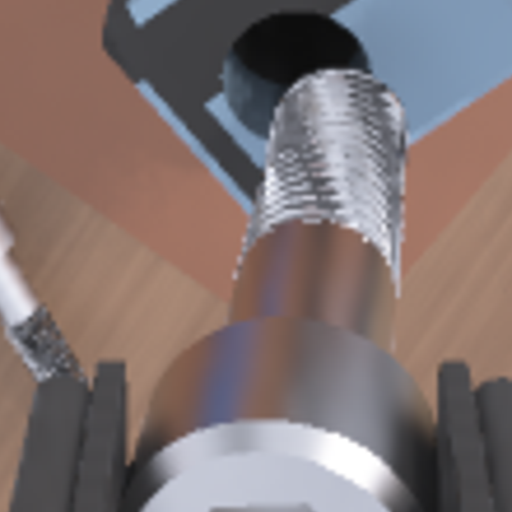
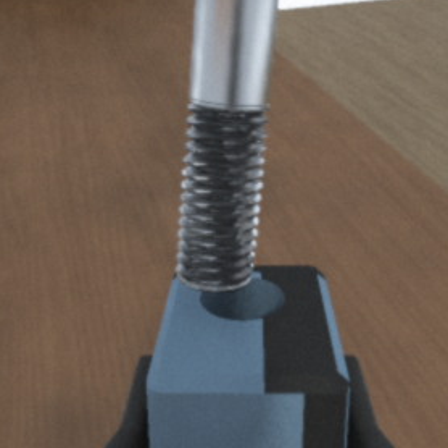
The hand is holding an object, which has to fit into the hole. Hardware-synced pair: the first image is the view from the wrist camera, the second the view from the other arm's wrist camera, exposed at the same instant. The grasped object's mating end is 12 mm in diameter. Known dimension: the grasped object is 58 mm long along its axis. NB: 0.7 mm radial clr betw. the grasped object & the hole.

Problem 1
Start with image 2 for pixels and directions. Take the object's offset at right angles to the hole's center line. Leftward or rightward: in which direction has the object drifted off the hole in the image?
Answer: Leftward
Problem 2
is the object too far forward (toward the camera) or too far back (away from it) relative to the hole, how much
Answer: too far forward, 1.4 mm
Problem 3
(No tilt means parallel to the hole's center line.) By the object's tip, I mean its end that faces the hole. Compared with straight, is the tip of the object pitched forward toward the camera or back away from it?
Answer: The tip is pitched forward toward the camera.
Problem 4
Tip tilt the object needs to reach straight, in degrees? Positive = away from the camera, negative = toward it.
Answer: +3°
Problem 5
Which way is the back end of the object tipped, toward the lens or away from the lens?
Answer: Away from the lens
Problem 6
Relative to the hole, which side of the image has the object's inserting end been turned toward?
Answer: Left
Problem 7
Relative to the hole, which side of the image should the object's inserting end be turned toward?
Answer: Right
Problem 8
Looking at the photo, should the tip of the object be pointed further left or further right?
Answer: It should be pointed further right.
